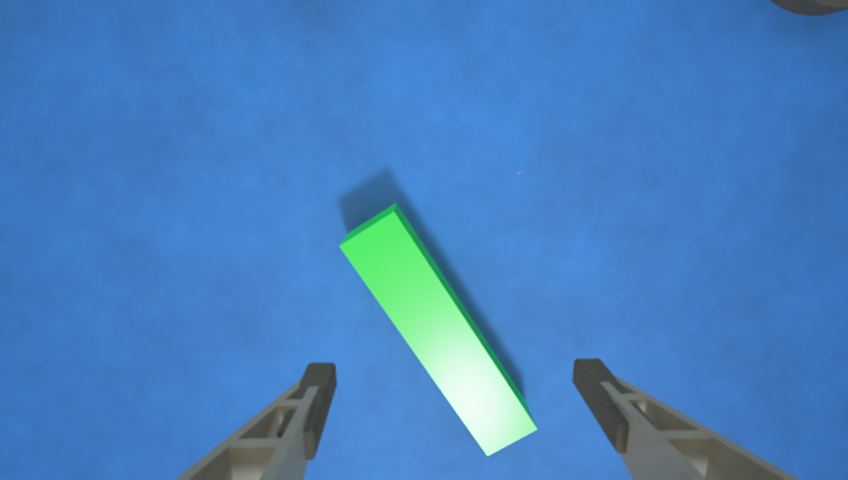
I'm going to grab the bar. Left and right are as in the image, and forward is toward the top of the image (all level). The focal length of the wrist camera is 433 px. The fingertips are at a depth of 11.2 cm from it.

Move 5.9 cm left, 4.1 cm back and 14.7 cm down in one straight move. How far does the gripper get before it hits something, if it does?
About 14.0 cm

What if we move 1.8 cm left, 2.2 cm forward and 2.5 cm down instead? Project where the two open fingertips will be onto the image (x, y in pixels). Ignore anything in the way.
[286, 262] and [489, 260]

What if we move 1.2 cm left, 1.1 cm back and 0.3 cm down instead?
[294, 405] and [520, 401]

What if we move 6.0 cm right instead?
[568, 371] and [798, 367]

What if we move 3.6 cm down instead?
[355, 315] and [534, 313]

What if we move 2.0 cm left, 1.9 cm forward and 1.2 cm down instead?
[267, 289] and [491, 286]

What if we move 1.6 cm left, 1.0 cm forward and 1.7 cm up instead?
[243, 374] and [528, 370]

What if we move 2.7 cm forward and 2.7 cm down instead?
[347, 247] and [548, 245]
